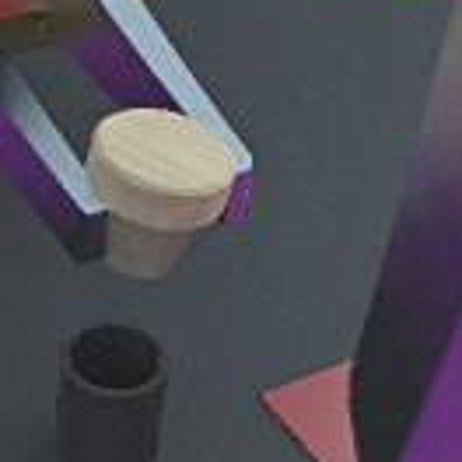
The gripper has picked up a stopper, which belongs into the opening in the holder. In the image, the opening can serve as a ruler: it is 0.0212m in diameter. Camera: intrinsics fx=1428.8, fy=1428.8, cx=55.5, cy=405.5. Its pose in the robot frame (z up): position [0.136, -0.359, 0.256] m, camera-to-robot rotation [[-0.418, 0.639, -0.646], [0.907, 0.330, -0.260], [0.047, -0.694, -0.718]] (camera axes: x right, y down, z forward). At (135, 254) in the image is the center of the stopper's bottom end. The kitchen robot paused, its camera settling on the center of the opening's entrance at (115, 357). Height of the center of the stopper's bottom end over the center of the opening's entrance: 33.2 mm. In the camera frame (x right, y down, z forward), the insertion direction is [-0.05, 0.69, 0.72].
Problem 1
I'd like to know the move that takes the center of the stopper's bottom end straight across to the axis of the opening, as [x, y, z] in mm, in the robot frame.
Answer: [-2.2, -2.8, 0.0]
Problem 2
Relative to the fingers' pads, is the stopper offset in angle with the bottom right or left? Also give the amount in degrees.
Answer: left, 11.0°
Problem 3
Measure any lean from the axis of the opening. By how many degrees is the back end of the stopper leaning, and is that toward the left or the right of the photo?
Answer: 8.0°, toward the right.
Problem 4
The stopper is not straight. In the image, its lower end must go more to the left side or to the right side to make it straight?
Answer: right
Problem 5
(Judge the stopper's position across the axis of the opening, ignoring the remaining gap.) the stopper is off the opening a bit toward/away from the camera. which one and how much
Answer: toward, 3.0 mm
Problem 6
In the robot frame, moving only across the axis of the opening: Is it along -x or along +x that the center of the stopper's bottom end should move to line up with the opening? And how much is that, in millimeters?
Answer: -x, 2.2 mm
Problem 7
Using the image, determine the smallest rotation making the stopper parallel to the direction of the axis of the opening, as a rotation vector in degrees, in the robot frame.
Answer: [7, 5, 0]
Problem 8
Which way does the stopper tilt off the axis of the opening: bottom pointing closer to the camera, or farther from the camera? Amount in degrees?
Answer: closer, 3.0°
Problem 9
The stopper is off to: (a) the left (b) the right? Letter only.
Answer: b
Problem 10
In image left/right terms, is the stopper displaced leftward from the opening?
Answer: No
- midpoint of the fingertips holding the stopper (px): (168, 216)
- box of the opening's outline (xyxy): [69, 325, 161, 389]
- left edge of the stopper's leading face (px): (98, 246)
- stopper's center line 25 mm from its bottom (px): (164, 155)
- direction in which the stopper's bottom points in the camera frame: [-0.19, 0.71, 0.68]
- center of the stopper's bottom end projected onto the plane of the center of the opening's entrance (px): (122, 367)
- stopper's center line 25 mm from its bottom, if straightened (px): (146, 156)
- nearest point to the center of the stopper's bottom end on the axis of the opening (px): (127, 244)
